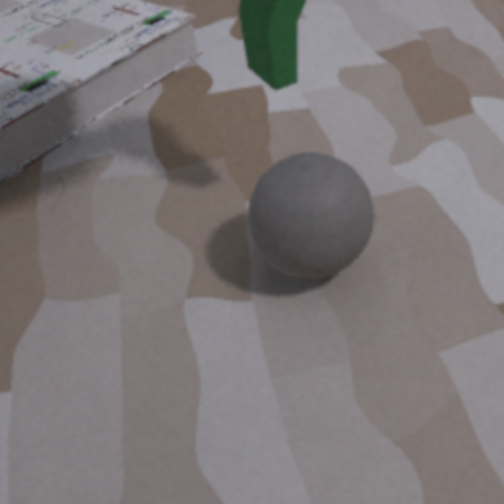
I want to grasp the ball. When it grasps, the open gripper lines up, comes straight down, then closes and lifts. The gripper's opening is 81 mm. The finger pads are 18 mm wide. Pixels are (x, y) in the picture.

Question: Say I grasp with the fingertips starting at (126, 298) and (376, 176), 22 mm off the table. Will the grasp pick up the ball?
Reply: Yes.
